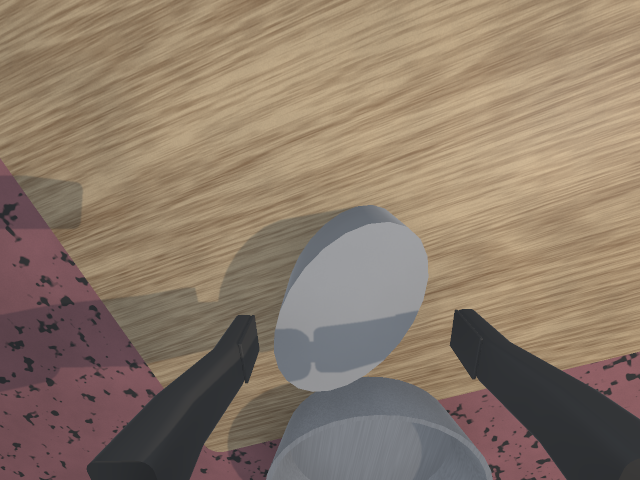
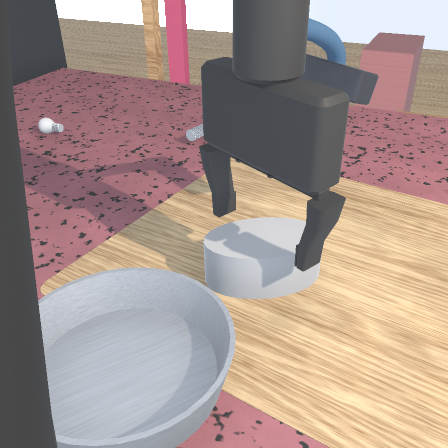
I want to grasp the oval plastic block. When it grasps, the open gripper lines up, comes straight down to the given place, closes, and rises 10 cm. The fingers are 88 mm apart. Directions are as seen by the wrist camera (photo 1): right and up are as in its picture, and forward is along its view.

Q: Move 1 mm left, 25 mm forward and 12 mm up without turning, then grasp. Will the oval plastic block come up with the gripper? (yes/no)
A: yes

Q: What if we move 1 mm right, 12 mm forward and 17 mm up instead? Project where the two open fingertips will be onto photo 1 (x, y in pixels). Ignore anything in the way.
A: (265, 290) and (441, 285)

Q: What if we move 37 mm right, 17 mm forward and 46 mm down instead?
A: (336, 407) and (506, 405)

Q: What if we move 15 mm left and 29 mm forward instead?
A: (243, 313) and (397, 309)

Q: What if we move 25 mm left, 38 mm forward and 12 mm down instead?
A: (232, 328) and (377, 324)

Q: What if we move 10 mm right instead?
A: (278, 332) and (473, 327)

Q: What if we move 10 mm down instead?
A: (257, 354) and (451, 350)

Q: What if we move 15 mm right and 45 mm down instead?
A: (289, 430) and (485, 428)
